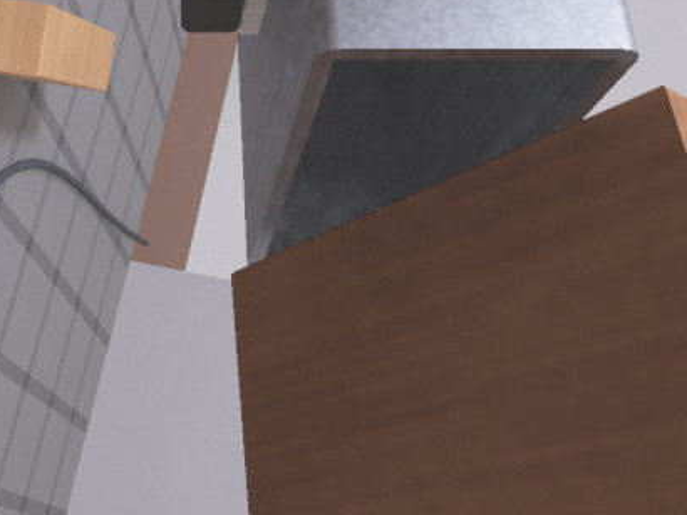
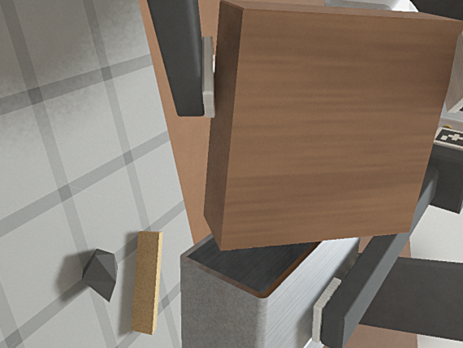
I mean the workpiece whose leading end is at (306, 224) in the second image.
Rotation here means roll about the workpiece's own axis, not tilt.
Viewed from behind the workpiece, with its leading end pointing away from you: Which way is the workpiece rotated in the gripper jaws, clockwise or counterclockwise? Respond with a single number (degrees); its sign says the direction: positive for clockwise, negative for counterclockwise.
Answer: -16.0
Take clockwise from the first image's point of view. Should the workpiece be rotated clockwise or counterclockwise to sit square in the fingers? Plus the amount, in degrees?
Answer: clockwise, 16.0°
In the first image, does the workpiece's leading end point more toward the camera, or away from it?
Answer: away
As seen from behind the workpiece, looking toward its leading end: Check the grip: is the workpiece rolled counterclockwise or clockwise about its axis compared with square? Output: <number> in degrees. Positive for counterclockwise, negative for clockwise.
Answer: 16.0
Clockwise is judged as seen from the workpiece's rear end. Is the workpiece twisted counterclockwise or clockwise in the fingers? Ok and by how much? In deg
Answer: counterclockwise, 16.0°
